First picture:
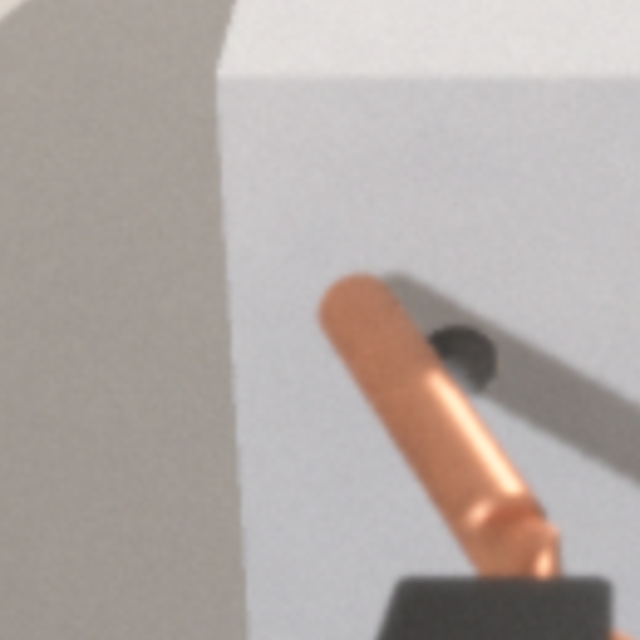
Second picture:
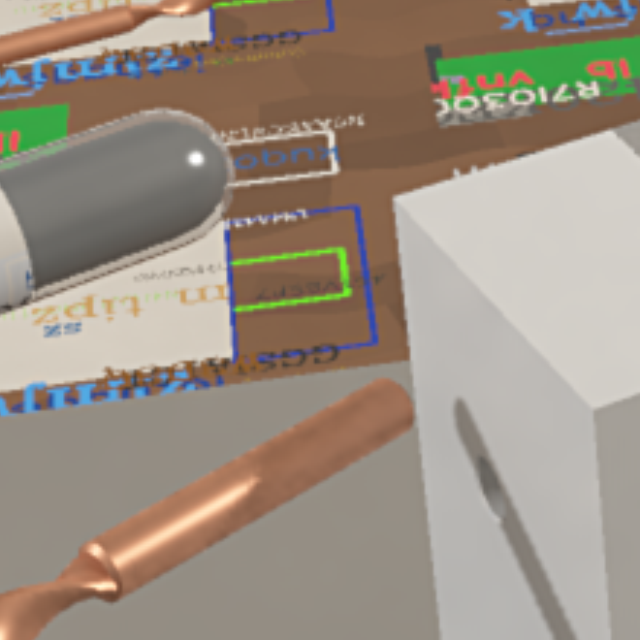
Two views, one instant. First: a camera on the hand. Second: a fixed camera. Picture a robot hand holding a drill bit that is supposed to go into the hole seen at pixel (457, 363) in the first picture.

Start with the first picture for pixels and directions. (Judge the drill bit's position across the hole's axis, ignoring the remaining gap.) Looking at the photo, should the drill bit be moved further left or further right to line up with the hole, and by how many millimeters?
Further right, 6.4 mm

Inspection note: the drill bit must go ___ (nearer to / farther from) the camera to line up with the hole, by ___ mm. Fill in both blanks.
Farther from, 5.4 mm

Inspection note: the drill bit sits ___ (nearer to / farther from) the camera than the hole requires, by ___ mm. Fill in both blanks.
Nearer to, 5.4 mm

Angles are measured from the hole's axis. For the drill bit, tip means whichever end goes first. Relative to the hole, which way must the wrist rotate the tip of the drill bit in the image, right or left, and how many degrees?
Right, 20 degrees

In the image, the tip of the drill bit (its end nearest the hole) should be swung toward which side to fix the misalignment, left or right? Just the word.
right

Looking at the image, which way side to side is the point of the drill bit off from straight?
Left

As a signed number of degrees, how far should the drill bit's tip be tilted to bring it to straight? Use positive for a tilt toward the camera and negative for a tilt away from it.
+6°

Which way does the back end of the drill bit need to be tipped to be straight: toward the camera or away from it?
The back end needs to be tipped away from the camera.
